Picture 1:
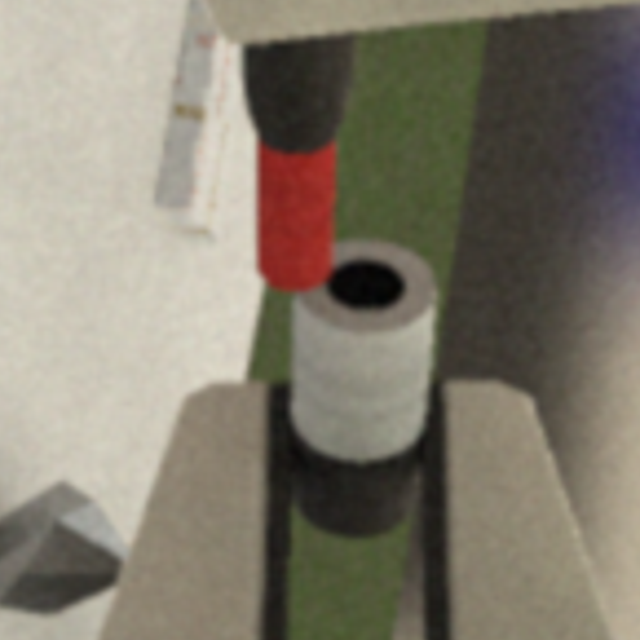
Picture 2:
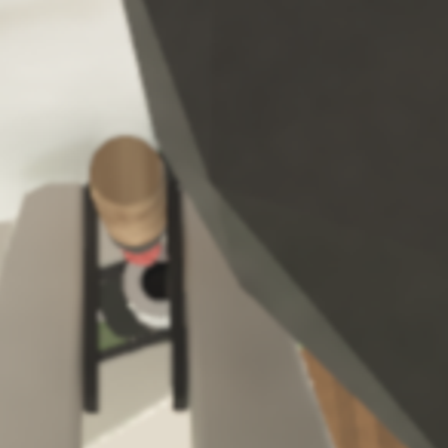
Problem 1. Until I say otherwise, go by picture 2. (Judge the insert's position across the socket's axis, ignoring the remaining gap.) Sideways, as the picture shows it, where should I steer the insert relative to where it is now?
Further right
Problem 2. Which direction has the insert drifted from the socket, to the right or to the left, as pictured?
It has drifted to the left.
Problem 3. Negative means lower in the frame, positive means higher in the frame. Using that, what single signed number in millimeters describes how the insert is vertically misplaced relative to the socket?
+5 mm
